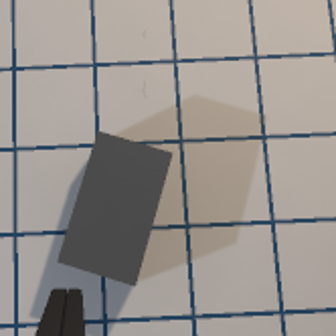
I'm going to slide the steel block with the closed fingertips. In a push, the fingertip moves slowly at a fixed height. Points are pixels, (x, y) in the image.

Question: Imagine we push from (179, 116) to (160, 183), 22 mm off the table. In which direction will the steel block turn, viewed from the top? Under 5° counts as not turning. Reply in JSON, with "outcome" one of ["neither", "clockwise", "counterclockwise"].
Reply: {"outcome": "clockwise"}

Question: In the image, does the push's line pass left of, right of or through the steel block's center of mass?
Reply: Right of it

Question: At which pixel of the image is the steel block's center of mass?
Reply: (116, 208)

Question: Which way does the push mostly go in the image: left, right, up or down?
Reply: down
